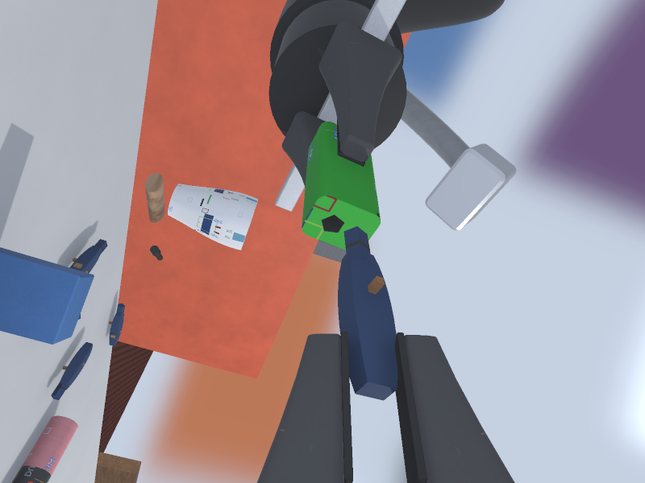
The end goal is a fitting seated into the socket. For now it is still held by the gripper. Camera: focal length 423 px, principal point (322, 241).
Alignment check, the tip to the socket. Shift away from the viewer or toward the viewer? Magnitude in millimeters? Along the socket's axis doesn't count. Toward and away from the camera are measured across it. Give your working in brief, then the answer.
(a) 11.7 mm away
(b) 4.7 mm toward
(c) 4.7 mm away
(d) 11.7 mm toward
Tip at (354, 235), socket at (332, 224)
Gap along the axis ≈ 10.5 mm
Pushed straight in, it lands at (353, 209)
Its miss has a component of 14.0 px toward the viewer
Scale that way ≈ 2.98 px/mm
Offset = 14.0 / 2.98 = 4.7 mm
=> c

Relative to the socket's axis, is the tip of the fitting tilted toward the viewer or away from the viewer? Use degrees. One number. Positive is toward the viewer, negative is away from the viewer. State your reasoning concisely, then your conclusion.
If it were straight, the fitting would be seen about 40° from end-on
It's seen about 42° from end-on
Its tail end leans 42 - 40 = 2° away from the viewer, so its tip points toward the viewer
=> 2

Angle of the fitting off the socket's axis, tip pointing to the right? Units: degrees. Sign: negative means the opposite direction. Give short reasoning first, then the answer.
Tip at (354, 235)
30 mm back along its center line: (368, 337)
If it were straight, that would be at (361, 335)
The difference has a component of 7.7 px to the right
At about 5.25 px/mm, that's 7.7 / 5.25 = 1.5 mm
Its tail end leans asin(1.5 / 30) = 3° that way, so its tip points to the left
=> -3

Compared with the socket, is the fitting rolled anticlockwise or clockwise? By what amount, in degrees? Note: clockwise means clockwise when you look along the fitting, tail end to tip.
Clockwise, 1°

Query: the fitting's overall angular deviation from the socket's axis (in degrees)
3°
